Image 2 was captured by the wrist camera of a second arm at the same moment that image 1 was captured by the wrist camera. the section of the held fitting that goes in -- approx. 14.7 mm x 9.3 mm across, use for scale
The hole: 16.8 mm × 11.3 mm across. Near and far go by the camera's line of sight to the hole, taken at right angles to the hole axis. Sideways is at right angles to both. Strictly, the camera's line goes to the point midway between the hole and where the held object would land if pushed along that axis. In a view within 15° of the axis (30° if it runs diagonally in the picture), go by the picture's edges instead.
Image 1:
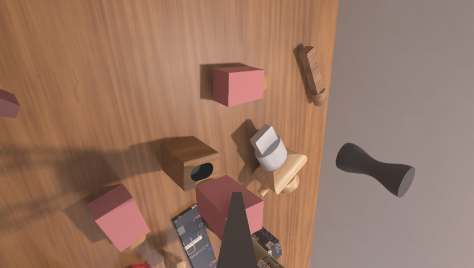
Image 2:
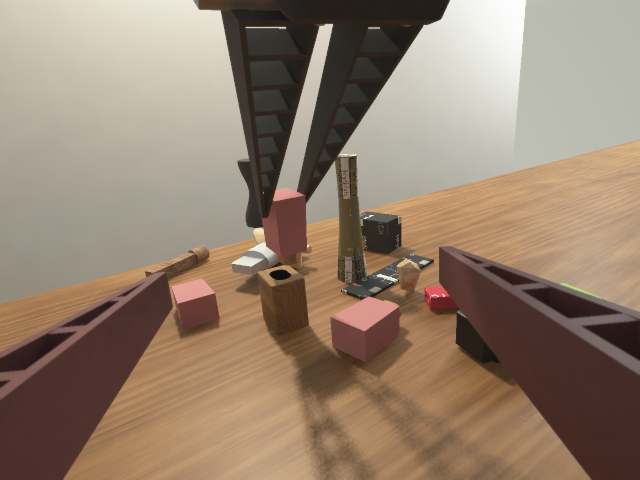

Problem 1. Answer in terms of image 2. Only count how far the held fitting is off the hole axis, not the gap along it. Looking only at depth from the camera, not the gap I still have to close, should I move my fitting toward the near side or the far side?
Toward the far side.

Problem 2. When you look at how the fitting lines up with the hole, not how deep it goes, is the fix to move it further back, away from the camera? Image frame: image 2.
Yes

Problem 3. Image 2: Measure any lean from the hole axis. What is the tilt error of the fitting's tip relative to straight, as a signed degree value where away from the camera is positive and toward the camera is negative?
+3°

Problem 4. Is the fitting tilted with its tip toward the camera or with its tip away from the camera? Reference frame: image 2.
It's tilted 3° with its tip away from the camera.

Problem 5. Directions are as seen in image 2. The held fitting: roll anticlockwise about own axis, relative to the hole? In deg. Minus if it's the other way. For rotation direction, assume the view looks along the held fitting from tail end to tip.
3

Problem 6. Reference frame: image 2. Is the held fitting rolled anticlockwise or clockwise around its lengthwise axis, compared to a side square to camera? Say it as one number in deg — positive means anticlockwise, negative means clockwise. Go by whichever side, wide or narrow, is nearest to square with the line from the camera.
24

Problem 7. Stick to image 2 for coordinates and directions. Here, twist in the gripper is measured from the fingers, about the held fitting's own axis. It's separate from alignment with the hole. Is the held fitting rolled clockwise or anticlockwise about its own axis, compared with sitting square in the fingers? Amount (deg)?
0°
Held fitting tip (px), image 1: (205,185)
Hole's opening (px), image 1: (202,171)
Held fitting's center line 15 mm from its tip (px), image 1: (218,198)
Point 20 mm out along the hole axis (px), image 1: (220,186)
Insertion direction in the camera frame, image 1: [-0.62, -0.33, 0.71]
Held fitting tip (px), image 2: (287,260)
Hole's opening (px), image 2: (280,274)
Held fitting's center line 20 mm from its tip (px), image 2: (284,229)
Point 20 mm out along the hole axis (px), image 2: (276,243)
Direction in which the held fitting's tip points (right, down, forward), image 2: [0.06, 0.93, 0.36]
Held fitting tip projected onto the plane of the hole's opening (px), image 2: (288,274)
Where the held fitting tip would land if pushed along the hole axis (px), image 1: (197,179)
